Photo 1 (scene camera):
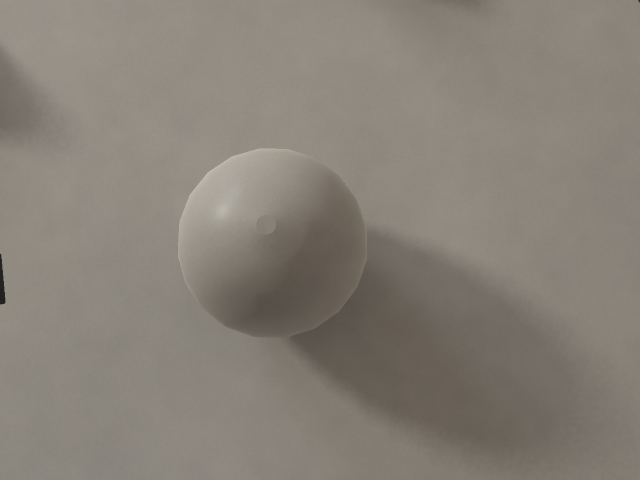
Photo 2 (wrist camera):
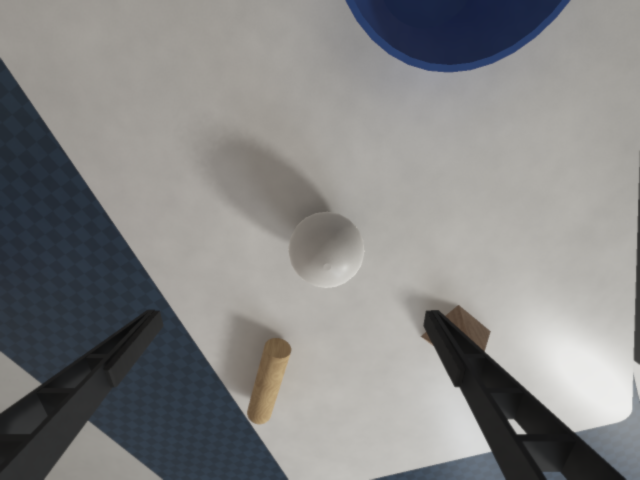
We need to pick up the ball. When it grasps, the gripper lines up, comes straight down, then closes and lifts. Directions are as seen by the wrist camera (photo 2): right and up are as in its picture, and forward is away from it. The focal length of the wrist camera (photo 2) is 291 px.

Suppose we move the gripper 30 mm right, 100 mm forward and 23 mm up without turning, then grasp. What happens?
It's held firmly, and lifts cleanly.
